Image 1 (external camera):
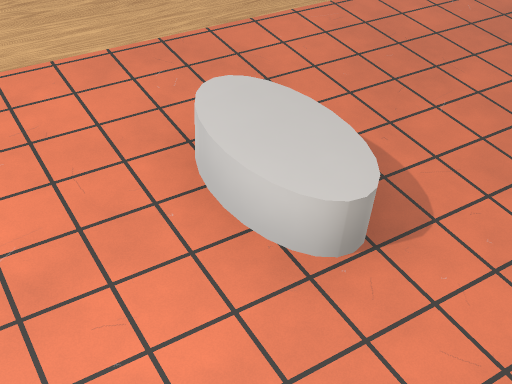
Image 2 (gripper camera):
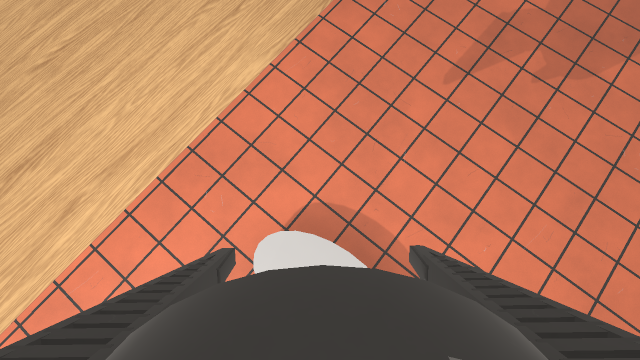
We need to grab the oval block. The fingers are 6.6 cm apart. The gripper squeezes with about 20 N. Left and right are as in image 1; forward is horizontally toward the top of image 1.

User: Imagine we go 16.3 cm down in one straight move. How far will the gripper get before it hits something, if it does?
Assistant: About 15.2 cm
